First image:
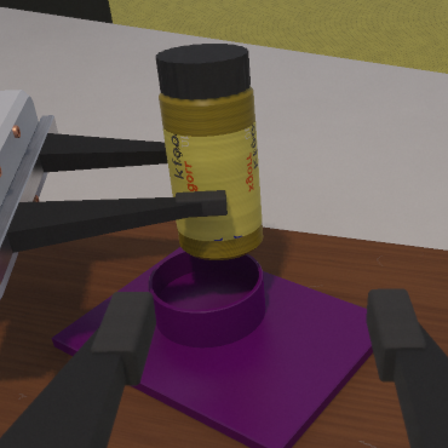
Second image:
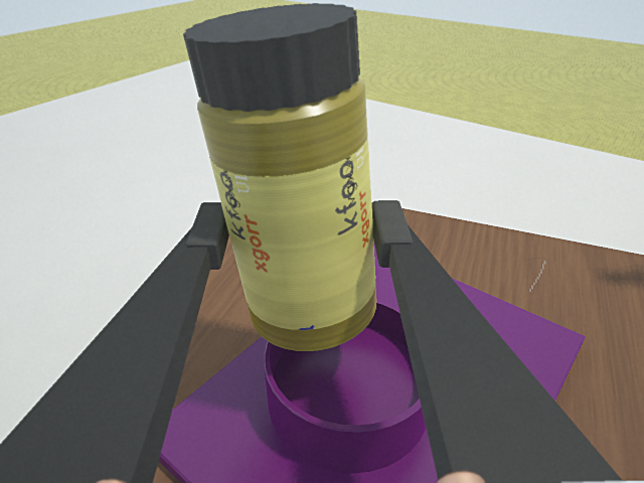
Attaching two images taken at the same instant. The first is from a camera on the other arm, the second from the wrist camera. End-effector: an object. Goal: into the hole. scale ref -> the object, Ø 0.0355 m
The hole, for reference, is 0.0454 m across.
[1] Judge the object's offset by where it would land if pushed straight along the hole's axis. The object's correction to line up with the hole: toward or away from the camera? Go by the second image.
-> Toward
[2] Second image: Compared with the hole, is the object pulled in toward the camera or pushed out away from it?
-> Pushed out
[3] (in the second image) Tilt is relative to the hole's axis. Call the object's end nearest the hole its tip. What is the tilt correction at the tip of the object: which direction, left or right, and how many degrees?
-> Left, 6°
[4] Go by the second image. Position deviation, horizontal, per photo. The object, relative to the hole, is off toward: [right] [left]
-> Left
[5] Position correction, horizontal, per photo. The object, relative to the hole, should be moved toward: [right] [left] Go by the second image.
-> Right
